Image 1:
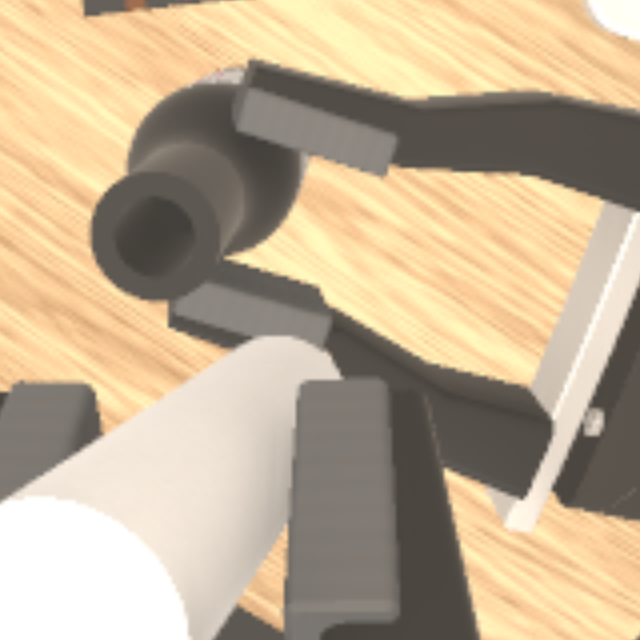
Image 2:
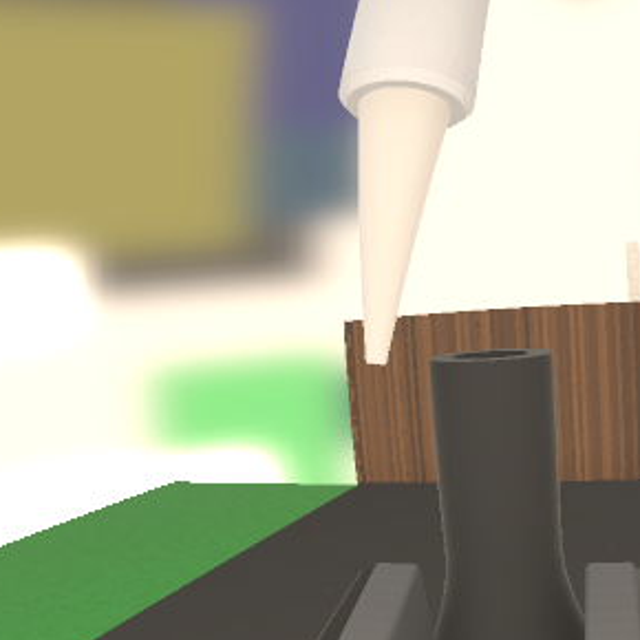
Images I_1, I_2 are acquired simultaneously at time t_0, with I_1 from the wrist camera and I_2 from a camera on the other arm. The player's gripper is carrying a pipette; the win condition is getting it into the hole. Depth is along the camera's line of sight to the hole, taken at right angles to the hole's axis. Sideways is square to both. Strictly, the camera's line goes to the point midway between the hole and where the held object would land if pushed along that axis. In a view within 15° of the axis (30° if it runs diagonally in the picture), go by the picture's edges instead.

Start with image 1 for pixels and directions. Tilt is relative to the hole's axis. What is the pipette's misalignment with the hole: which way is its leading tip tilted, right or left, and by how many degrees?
Right, 10 degrees

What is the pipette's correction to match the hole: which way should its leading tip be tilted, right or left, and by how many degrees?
Left, 10 degrees

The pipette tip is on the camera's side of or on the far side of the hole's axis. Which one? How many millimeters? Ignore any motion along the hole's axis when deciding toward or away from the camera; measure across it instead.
far side, 5.7 mm

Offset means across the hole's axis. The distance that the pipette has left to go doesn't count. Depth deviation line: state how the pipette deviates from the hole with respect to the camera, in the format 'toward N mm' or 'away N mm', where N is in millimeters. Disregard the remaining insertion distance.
away 5.7 mm

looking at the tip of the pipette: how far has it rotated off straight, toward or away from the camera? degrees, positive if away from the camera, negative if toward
+5°

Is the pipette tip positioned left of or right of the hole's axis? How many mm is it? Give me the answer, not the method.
right, 26.4 mm

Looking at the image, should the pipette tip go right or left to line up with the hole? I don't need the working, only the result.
left
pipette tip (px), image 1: (323, 358)
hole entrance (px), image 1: (154, 237)
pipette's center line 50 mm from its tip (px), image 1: (228, 456)
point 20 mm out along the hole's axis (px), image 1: (121, 274)
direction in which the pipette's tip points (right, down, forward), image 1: [0.17, 0.04, 0.99]
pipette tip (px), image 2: (376, 364)
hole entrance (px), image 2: (490, 354)
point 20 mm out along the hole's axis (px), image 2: (484, 211)
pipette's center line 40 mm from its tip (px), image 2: (421, 17)
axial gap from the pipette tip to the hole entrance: 1.9 mm
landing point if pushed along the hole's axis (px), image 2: (377, 383)
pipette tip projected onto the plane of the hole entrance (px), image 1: (324, 353)
